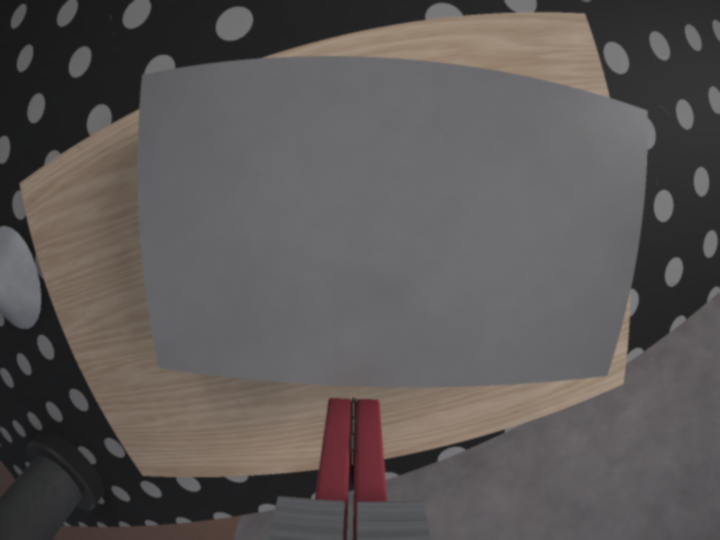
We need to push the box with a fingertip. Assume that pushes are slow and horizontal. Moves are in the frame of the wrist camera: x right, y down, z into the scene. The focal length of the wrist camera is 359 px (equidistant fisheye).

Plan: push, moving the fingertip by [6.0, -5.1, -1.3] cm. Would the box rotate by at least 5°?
Yes.
